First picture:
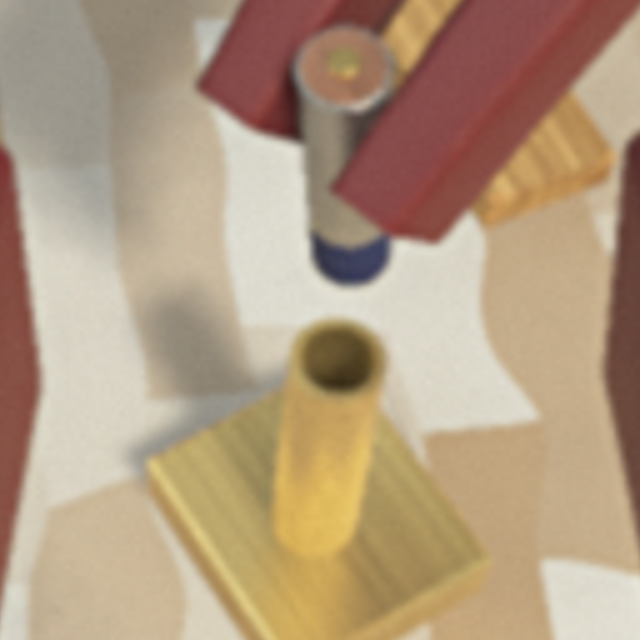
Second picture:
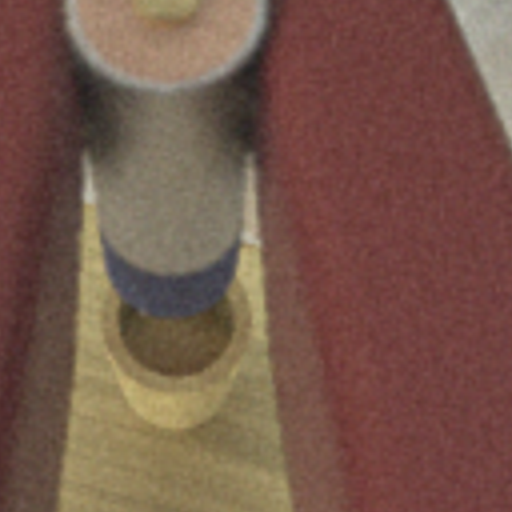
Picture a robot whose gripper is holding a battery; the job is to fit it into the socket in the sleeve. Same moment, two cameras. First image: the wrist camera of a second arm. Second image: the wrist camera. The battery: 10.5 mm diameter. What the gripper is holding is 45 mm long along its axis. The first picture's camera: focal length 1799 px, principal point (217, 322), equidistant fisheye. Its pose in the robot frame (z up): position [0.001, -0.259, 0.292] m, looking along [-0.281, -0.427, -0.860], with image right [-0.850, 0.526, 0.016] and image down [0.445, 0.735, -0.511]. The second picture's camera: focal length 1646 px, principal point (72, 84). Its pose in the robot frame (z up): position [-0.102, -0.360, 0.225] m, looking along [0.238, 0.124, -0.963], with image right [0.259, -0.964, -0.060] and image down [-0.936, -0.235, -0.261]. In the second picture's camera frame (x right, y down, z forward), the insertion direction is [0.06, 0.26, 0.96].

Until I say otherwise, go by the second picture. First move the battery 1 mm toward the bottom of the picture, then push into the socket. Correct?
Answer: Not yet. Swing the battery's tail end 8° toward the bottom of the picture, pivoting on its tip. Then make that move, and guide it straight in.
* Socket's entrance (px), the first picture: (338, 359)
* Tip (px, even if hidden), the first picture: (351, 252)
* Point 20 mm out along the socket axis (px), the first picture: (349, 285)
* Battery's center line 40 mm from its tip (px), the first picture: (345, 85)
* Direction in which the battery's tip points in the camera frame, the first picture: [0.08, 0.42, 0.91]
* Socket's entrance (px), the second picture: (176, 318)
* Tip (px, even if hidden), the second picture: (171, 253)
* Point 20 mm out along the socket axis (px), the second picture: (176, 288)
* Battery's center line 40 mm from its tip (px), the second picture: (166, 31)
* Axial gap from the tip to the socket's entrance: 30 mm
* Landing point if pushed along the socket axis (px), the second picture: (171, 305)
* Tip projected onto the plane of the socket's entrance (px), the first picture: (334, 367)
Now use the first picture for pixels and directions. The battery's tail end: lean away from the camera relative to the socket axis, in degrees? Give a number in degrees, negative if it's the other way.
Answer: -7
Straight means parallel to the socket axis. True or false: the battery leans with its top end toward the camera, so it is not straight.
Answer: True
